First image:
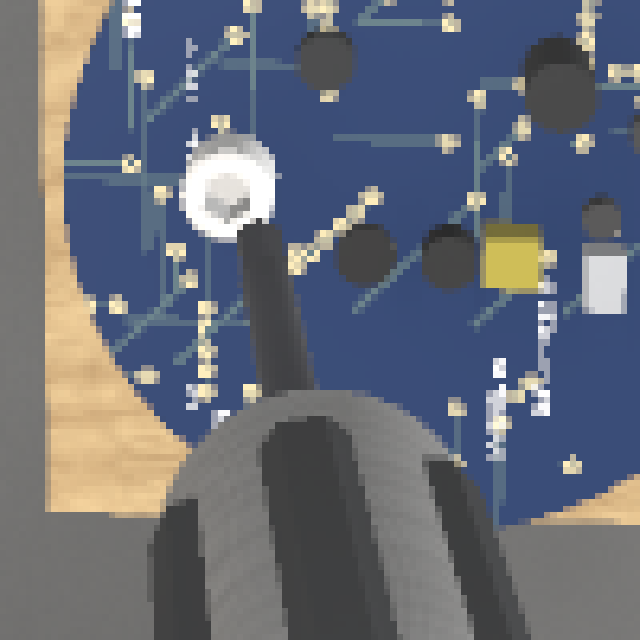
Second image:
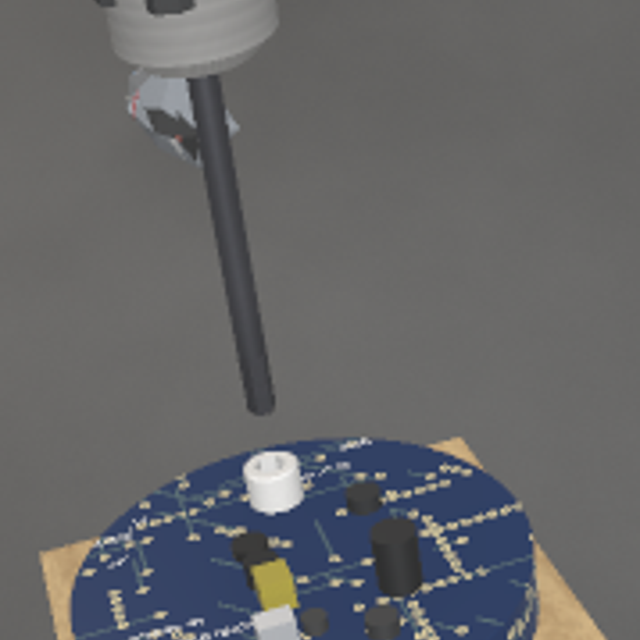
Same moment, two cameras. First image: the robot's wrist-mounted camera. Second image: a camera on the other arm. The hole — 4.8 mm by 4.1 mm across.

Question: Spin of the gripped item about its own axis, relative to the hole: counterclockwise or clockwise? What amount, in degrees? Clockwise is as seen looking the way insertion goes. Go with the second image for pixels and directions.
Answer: Hard to tell from this view: probably between 11° clockwise and 21° counterclockwise. I'd look again from closer, or from another side.

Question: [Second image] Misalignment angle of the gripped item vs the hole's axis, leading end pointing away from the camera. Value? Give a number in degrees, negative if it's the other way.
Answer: 7

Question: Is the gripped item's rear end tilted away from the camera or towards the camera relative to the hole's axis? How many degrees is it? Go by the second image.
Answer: 7° towards

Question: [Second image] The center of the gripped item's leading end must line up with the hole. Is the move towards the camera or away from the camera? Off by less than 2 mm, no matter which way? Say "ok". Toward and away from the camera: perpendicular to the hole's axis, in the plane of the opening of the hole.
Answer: Away

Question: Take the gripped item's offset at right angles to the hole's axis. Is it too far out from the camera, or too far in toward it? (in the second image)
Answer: Too far in toward the camera, 3 mm.
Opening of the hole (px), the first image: (226, 197)
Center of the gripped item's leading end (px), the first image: (258, 239)
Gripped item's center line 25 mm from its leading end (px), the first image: (280, 349)
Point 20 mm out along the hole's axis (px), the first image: (211, 274)
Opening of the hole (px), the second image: (270, 464)
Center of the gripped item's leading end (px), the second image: (262, 409)
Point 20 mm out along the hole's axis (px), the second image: (246, 345)
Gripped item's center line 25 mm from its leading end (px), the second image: (234, 258)
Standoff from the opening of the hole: 11 mm
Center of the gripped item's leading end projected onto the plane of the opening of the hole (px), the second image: (275, 475)
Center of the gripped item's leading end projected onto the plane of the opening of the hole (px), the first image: (265, 197)
